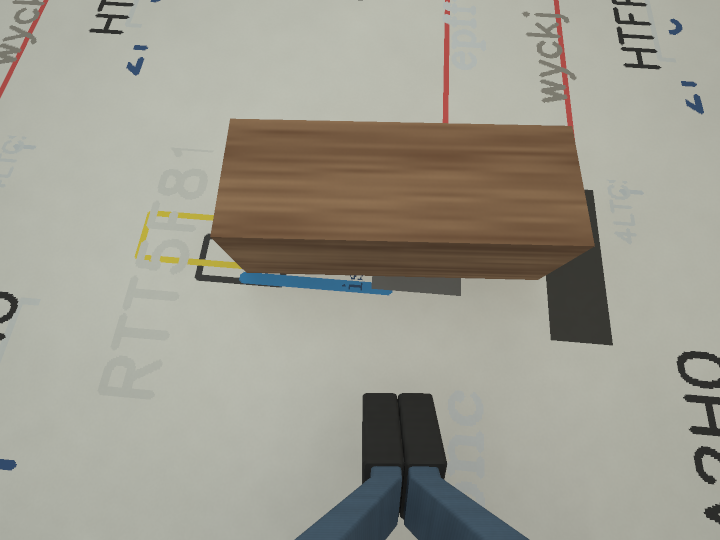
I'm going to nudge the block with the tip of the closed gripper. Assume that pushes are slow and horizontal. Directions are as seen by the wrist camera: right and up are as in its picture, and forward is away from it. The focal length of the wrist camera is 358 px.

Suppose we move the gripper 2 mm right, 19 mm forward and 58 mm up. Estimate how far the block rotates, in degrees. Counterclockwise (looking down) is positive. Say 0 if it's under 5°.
0

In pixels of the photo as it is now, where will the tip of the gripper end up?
[394, 224]

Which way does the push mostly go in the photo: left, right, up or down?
up

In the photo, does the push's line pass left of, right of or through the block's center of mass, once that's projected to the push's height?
Through it

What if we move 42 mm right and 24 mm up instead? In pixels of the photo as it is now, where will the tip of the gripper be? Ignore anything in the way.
[545, 337]

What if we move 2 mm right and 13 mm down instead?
[401, 466]

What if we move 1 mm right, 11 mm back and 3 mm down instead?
[404, 453]

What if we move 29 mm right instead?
[498, 421]

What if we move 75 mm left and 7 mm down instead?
[129, 447]

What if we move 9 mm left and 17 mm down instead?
[362, 483]
